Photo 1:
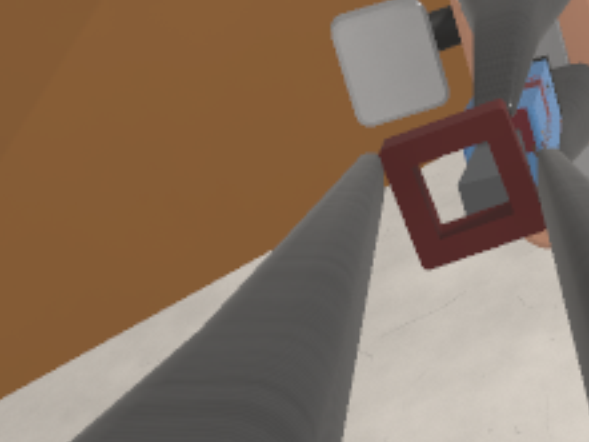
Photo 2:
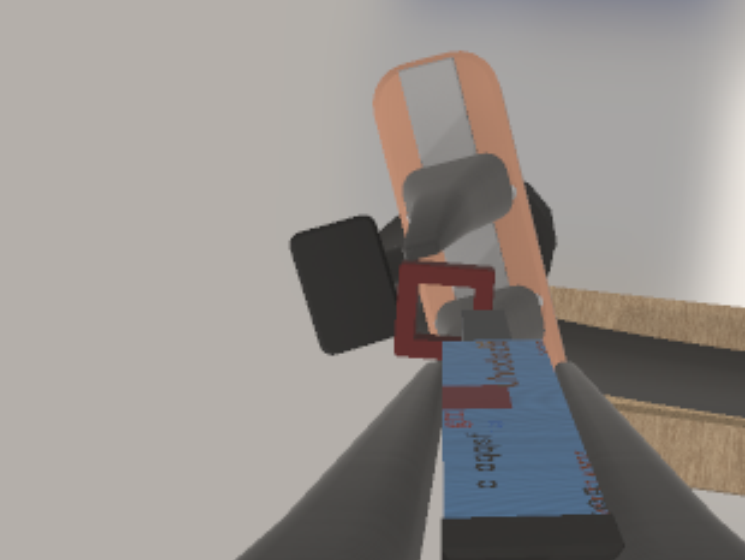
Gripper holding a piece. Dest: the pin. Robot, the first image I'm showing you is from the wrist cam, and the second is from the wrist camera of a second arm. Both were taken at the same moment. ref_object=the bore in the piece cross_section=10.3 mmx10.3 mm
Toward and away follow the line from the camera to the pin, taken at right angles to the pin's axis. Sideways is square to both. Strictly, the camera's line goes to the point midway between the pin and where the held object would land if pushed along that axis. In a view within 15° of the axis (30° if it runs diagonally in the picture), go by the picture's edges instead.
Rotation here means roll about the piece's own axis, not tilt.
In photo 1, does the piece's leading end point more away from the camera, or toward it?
away
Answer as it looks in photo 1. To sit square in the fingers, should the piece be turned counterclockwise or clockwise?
clockwise
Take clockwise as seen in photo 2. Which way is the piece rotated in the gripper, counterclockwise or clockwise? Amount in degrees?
clockwise, 19°
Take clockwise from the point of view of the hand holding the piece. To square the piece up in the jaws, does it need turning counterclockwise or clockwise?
clockwise
